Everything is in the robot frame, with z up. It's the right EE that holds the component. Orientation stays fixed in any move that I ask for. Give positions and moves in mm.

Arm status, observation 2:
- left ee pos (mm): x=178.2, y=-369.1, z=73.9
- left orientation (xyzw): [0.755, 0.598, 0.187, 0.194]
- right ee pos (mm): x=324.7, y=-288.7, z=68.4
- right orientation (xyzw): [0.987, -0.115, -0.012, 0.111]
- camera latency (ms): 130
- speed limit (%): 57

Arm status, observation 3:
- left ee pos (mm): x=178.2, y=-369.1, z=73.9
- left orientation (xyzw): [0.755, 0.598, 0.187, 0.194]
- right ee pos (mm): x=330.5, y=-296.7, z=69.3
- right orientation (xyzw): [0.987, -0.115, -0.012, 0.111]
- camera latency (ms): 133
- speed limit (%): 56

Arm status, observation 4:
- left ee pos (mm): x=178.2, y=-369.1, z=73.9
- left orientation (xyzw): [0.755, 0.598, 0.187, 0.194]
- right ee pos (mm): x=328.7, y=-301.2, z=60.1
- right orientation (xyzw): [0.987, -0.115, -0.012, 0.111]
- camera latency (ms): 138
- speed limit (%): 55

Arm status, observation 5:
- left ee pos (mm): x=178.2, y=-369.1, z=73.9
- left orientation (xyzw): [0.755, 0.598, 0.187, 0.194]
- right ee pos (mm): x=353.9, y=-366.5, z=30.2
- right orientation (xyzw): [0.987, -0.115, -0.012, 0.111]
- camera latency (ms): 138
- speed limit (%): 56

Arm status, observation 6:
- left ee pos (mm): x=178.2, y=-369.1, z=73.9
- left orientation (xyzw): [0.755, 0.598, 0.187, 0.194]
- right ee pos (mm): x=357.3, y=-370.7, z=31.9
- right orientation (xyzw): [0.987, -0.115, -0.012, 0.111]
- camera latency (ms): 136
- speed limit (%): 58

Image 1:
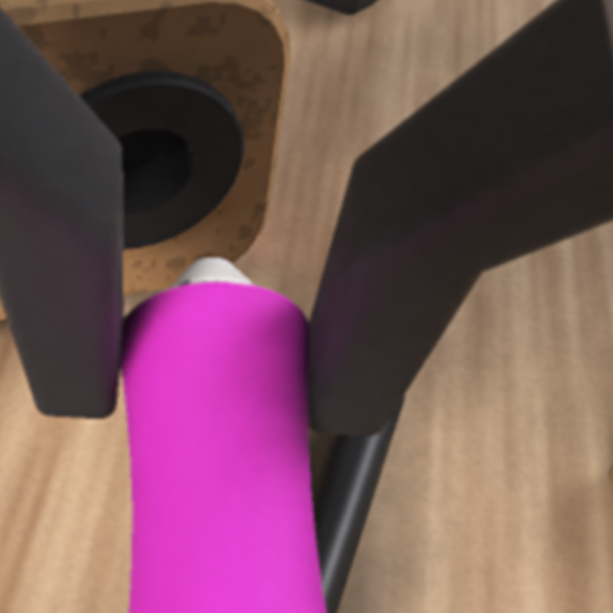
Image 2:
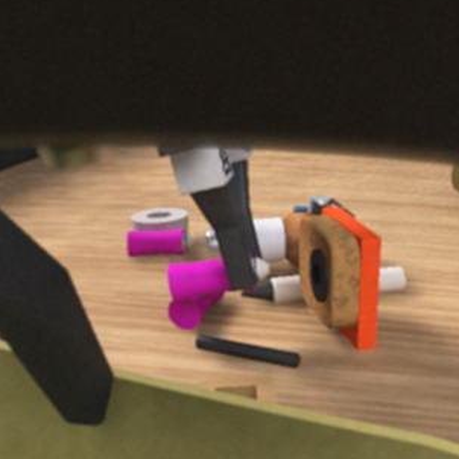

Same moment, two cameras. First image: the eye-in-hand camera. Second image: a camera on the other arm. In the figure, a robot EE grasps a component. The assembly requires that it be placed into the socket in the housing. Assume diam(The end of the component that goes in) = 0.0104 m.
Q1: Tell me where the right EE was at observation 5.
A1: x=353.9, y=-366.5, z=30.2
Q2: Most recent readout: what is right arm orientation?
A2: [0.987, -0.115, -0.012, 0.111]
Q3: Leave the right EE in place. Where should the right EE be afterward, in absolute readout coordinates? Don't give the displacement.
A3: x=357.3, y=-370.7, z=31.9
